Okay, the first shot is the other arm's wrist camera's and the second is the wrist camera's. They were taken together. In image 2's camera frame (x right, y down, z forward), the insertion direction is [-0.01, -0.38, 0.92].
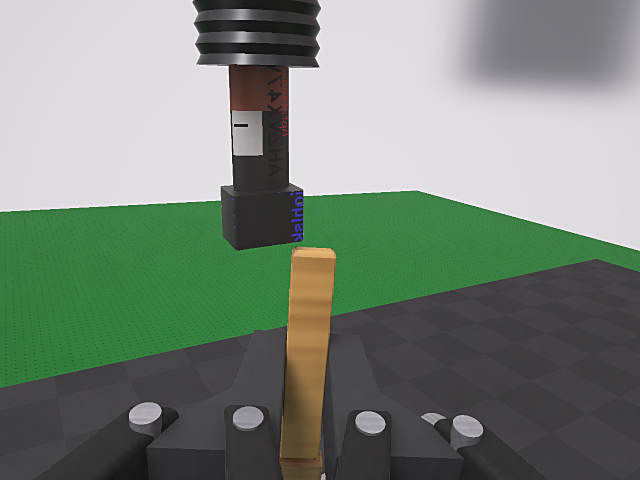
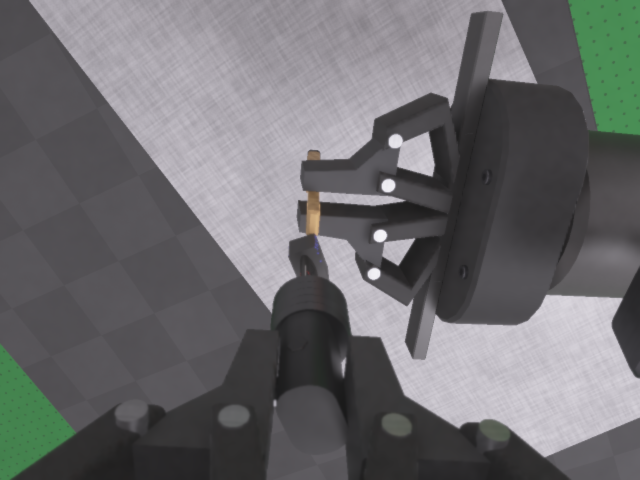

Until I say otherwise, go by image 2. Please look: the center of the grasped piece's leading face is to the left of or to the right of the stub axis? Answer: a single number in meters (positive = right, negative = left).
-0.0011
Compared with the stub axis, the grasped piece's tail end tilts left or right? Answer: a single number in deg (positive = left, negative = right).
-1
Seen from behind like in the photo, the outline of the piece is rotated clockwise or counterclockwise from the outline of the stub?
counterclockwise
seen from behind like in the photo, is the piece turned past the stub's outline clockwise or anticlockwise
anticlockwise
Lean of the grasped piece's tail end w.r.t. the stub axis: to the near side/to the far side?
Far side
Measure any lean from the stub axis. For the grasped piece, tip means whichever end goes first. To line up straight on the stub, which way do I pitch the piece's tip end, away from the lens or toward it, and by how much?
Away from the lens, 3°
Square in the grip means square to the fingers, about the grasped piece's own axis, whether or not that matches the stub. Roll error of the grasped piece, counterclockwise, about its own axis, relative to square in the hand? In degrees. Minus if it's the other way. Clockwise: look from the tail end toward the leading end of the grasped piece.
+23
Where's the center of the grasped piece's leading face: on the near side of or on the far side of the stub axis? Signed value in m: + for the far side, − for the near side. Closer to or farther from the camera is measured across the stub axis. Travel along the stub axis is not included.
+0.0097
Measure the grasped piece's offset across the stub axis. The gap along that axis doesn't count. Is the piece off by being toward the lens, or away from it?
Away from the lens, 9.7 mm.
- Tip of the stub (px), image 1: (314, 249)
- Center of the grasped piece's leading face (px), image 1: (262, 239)
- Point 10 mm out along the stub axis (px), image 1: (318, 196)
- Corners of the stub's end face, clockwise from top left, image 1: (295, 245), (332, 247), (333, 252), (295, 250)
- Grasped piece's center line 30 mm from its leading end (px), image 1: (259, 67)
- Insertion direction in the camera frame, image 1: [-0.07, 0.95, 0.30]
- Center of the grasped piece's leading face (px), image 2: (308, 254)
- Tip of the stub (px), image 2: (312, 224)
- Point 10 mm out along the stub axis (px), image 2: (312, 236)
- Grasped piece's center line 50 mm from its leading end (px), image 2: (311, 361)
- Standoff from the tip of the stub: 0.0013 m
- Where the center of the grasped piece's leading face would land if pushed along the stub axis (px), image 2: (308, 252)
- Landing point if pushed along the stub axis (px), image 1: (262, 245)
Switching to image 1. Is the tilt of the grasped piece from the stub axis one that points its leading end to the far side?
Yes
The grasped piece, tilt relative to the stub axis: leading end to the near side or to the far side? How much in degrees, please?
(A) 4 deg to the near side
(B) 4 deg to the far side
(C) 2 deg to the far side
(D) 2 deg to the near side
C
